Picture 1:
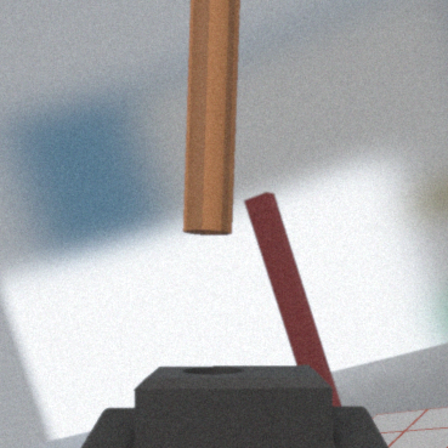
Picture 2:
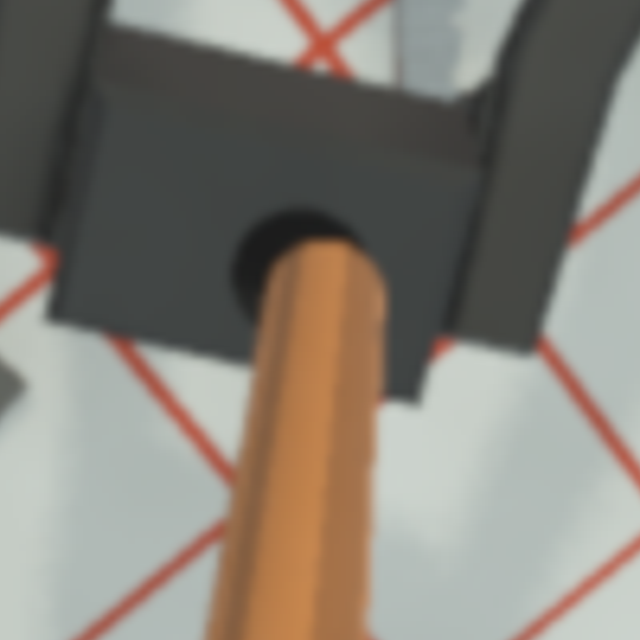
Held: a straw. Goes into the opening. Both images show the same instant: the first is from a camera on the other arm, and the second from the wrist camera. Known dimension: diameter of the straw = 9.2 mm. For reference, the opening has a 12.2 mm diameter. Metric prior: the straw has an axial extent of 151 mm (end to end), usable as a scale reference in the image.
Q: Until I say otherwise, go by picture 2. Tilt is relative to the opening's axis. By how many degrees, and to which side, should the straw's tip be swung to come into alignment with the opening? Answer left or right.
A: 3 degrees, left
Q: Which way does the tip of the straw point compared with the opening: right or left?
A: Right
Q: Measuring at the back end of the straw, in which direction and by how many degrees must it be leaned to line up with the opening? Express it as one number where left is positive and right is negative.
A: -3°
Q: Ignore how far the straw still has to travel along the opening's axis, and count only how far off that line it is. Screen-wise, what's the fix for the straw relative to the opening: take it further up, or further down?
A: Take it further down on the screen.
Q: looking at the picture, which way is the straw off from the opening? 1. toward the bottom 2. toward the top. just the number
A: 2
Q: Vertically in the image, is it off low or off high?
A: High
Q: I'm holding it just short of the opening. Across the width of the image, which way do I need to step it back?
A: To the left.
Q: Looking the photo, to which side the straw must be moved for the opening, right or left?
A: Left
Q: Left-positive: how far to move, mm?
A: 1.8 mm
